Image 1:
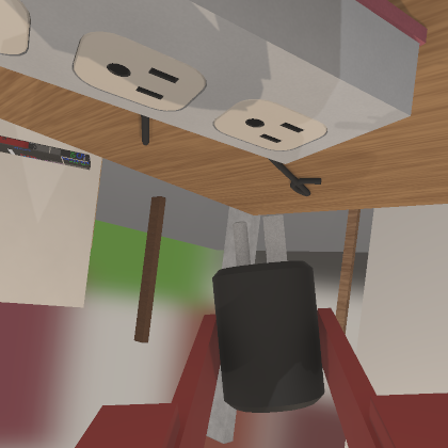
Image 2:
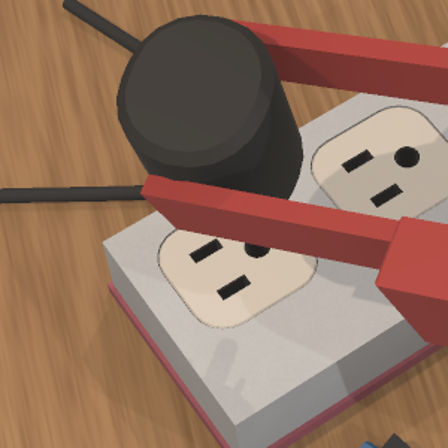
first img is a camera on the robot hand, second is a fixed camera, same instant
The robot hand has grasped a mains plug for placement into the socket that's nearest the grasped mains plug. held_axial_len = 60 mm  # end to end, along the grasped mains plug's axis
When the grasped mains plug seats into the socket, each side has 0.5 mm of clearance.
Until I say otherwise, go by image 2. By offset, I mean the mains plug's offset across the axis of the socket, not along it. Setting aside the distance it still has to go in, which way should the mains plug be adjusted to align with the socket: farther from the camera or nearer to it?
Farther
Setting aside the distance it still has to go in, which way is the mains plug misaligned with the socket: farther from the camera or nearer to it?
Nearer
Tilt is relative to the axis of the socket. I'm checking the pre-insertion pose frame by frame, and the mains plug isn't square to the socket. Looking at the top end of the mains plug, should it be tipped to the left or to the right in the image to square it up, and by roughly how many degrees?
To the right, about 7°
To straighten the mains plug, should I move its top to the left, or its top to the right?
Top to the right
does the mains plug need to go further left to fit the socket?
yes
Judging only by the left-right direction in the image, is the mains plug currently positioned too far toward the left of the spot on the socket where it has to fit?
No
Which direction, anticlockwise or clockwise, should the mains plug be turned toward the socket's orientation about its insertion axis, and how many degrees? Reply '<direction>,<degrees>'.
clockwise,34
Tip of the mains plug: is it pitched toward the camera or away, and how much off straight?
Away, 10°
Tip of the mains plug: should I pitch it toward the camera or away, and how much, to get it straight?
Toward, 10°
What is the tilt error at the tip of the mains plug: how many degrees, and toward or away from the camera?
10° away from the camera
